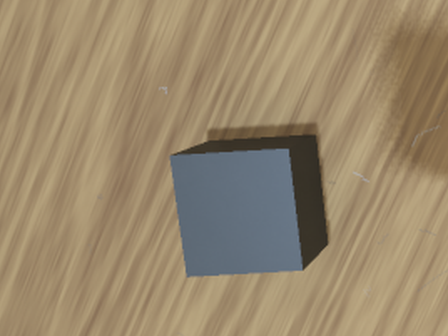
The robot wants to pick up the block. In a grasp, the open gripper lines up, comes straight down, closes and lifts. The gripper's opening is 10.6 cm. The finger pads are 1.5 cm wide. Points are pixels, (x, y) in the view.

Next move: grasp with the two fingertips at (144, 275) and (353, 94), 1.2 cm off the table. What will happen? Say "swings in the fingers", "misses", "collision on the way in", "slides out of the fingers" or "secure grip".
secure grip
